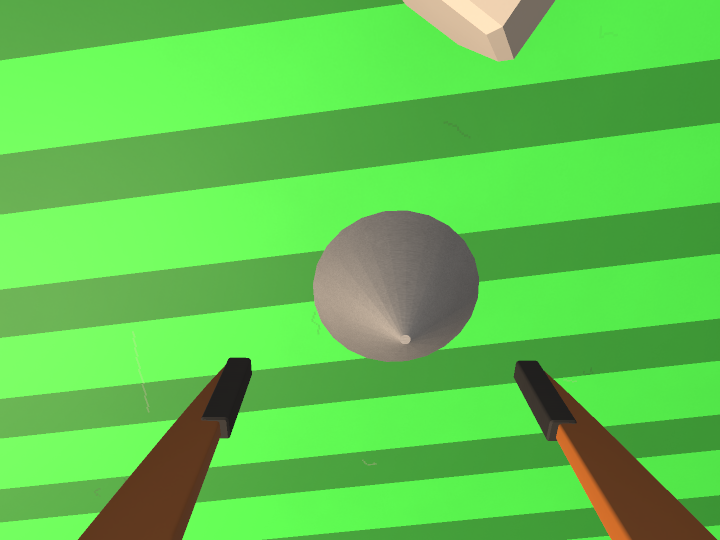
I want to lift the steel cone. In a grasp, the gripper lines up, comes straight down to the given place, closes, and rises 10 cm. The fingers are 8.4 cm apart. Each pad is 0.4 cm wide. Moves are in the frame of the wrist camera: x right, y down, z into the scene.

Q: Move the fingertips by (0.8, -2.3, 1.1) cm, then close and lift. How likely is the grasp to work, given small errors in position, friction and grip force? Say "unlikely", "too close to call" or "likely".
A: unlikely

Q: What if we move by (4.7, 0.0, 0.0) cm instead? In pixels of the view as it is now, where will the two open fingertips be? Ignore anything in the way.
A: (399, 367) and (661, 370)

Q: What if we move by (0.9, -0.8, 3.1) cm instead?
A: (293, 328) and (511, 330)
